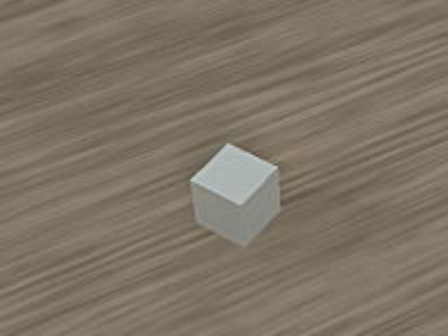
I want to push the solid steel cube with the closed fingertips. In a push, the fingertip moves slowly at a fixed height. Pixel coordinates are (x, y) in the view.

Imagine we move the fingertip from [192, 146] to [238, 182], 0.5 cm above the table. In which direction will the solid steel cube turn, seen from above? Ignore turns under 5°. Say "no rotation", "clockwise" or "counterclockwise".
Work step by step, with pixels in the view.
In the view, it goes mostly right.
The center of mass is at [236, 195]. Projected to the push's height, it's at [237, 207].
The push's line passes above the center of mass.
Pushing right, above the center of mass, turns it clockwise.
Answer: clockwise
